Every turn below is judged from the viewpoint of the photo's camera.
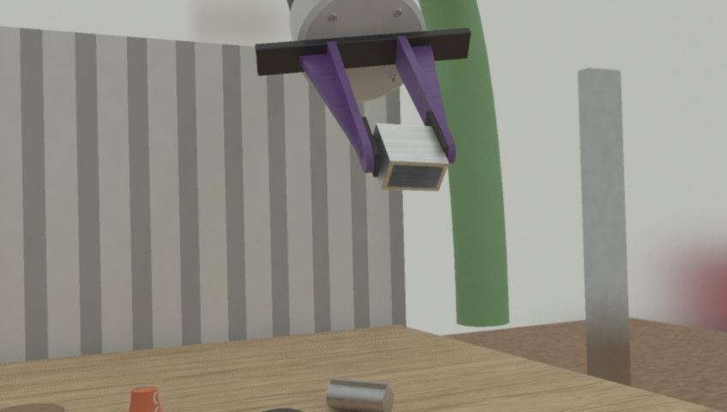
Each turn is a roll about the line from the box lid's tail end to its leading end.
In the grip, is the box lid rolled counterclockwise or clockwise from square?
clockwise
